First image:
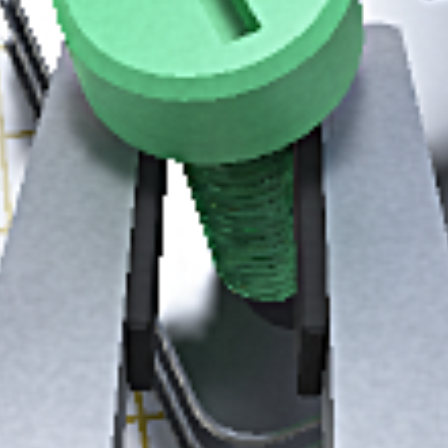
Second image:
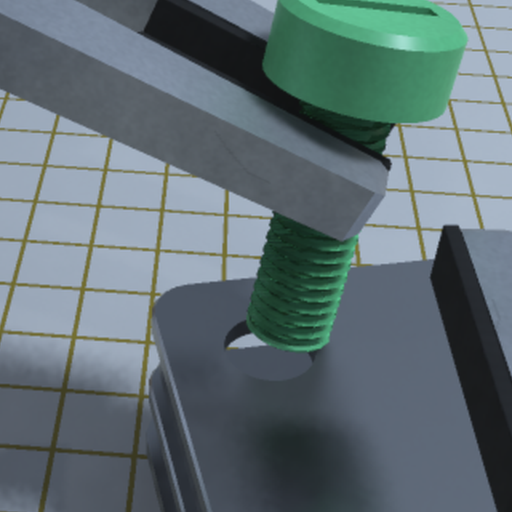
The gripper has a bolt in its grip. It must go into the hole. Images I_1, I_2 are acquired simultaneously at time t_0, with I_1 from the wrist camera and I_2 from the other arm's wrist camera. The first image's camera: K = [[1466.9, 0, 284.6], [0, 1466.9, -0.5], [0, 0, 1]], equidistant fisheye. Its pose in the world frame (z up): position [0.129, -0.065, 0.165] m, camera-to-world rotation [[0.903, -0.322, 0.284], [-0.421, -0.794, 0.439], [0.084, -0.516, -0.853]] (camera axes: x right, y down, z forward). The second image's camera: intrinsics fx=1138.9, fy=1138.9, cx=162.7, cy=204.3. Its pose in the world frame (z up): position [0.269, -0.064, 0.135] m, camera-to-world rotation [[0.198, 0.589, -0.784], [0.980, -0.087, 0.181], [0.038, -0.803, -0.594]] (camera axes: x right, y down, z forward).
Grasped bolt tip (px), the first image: (270, 249)
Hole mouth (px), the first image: (298, 271)
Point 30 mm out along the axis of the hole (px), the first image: (332, 142)
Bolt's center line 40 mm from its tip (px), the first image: (212, 11)
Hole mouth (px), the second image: (269, 347)
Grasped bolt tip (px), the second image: (286, 329)
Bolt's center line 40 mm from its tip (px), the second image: (361, 55)
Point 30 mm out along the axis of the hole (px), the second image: (293, 165)
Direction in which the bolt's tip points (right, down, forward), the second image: [-0.18, 0.87, 0.45]
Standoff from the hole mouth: 1.3 mm
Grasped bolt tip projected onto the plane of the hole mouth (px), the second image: (285, 335)
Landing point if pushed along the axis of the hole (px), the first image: (269, 254)

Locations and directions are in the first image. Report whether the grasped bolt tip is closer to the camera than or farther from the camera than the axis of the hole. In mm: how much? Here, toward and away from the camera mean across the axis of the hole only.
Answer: Farther, 1.1 mm

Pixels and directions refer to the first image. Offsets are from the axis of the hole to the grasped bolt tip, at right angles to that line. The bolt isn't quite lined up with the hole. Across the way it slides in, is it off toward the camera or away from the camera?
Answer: away

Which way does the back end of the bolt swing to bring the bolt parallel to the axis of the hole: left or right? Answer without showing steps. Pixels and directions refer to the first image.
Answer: Right

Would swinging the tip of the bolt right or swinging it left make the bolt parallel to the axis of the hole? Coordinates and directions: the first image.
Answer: Left

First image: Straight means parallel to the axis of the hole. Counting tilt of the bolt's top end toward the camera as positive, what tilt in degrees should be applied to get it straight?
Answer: 3.3°

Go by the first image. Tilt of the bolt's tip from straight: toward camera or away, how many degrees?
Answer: Toward, 3.3°

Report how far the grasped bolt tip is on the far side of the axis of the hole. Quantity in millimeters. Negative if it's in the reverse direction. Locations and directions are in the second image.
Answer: 2.8

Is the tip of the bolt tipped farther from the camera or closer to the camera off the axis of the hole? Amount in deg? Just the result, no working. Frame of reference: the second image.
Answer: Closer, 10.3°

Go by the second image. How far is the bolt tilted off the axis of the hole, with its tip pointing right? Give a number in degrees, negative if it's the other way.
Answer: -6.3

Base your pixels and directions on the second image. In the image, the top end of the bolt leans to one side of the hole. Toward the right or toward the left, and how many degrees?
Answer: Toward the right, 6.3°
